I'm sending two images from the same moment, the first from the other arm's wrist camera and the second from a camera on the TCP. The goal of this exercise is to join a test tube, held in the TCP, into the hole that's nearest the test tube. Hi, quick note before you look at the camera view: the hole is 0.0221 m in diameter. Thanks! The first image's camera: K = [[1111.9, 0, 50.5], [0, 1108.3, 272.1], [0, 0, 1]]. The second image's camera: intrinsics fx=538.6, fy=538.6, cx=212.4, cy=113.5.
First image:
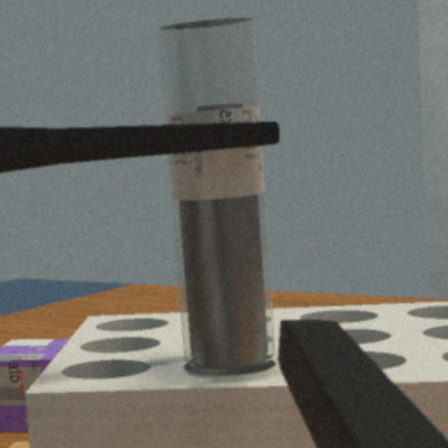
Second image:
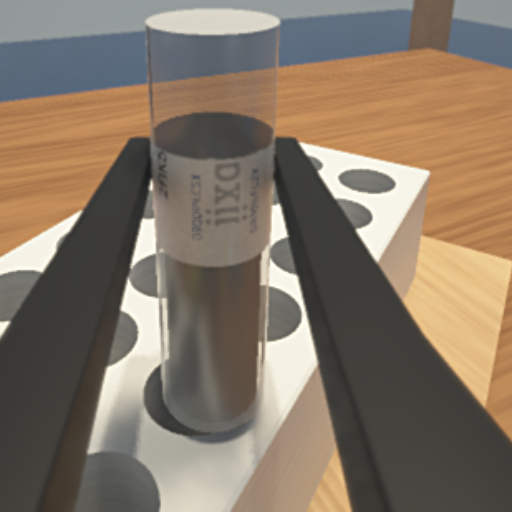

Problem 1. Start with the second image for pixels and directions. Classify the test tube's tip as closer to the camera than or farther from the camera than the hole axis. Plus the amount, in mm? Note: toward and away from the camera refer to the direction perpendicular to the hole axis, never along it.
closer, 2 mm

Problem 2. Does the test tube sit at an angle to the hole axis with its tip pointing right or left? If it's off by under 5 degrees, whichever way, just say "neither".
neither

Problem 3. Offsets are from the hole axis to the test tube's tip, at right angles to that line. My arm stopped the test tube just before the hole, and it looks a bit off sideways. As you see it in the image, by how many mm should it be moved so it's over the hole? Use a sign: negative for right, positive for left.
+4 mm

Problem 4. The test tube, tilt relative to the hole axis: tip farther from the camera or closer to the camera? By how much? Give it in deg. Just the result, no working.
farther, 1 degree

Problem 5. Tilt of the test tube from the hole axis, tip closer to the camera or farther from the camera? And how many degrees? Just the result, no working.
farther, 1 degree
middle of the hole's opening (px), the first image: (229, 365)
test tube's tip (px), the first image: (229, 359)
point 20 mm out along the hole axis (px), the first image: (225, 282)
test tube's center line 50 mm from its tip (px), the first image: (214, 147)
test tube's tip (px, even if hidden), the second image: (213, 390)
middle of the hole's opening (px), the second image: (194, 390)
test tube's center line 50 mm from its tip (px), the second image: (212, 178)
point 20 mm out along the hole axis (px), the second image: (193, 314)
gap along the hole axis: 2 mm
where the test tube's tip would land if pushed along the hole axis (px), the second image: (213, 399)
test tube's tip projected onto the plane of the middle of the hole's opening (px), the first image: (230, 369)
